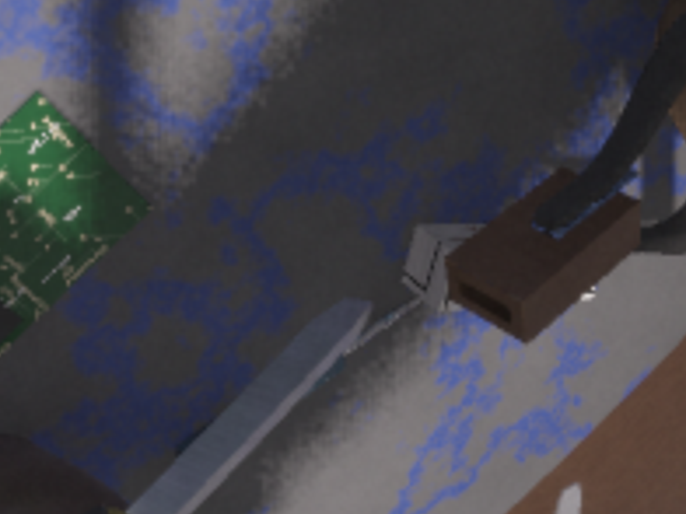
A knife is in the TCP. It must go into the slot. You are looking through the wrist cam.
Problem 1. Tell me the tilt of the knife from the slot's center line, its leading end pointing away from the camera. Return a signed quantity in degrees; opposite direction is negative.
3
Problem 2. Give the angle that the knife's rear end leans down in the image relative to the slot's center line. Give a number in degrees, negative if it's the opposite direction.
9
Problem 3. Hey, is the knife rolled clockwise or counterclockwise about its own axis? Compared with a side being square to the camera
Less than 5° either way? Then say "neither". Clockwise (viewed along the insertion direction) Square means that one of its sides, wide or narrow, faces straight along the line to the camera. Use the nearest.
Clockwise
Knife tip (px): (359, 301)
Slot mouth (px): (484, 301)
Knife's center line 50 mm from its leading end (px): (192, 476)
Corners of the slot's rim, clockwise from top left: (457, 278), (509, 307), (511, 324), (459, 295)
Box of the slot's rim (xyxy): [457, 278, 511, 324]
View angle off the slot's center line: 60°
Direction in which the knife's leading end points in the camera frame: [0.69, -0.67, 0.27]
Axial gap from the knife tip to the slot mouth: 24.4 mm
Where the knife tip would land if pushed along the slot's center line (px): (442, 239)
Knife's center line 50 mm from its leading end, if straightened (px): (161, 446)
